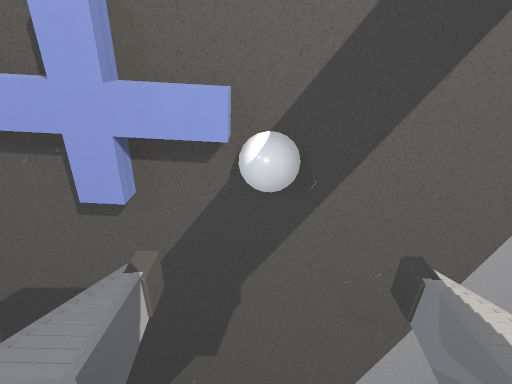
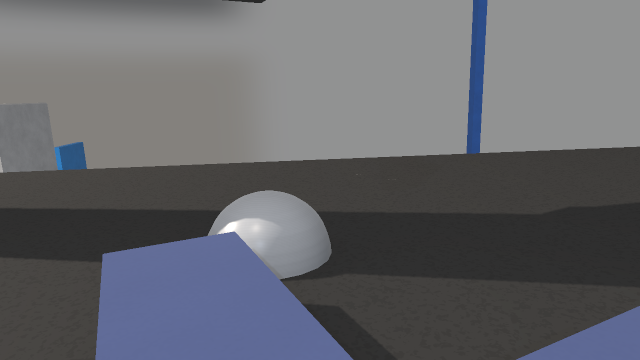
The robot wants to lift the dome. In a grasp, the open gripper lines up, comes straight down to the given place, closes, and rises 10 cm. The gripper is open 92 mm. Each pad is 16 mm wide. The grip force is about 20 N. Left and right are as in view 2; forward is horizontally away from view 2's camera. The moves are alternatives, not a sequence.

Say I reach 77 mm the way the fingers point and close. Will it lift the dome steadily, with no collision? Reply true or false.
false

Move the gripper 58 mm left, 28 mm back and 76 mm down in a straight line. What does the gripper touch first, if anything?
The cross-shaped plastic piece

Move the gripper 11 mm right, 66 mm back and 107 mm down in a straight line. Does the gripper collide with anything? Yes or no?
Yes
